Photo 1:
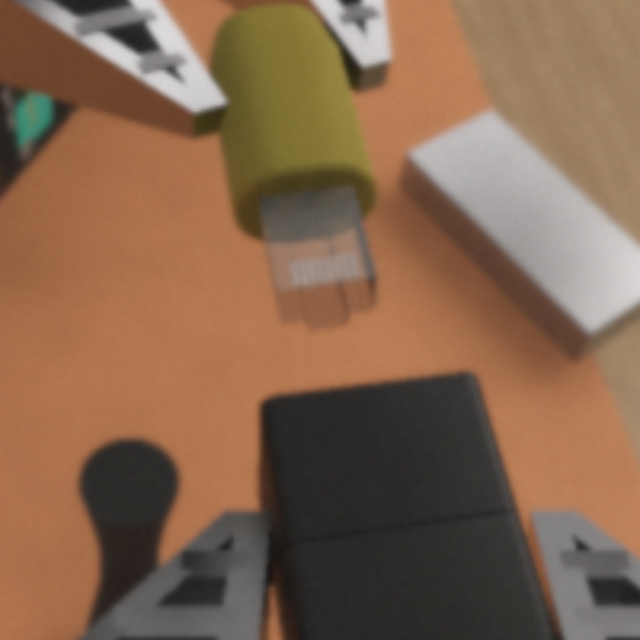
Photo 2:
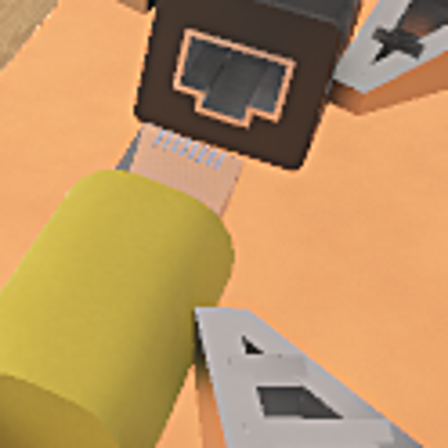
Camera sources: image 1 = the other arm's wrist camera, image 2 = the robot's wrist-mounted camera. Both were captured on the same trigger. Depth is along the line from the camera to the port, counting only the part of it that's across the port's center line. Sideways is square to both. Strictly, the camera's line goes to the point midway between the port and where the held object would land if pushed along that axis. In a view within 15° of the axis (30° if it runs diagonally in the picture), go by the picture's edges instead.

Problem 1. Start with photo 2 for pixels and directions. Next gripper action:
Roll the grasped plug 3.5° counterclockwise, as seen from its tail end. Shift the grasped plug 2 mm closer to the camera. Then push it straight in.
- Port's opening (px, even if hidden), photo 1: (362, 437)
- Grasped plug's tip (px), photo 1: (328, 302)
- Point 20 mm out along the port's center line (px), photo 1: (328, 291)
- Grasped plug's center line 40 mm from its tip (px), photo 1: (275, 72)
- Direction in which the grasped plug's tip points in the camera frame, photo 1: [0.19, 0.80, -0.57]
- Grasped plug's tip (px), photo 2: (186, 163)
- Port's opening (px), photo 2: (232, 75)
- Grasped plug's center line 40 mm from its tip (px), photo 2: (63, 387)
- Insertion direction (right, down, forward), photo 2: [0.39, -0.42, 0.81]
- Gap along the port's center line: 20 mm
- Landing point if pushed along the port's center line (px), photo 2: (229, 86)
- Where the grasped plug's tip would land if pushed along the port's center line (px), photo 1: (360, 445)
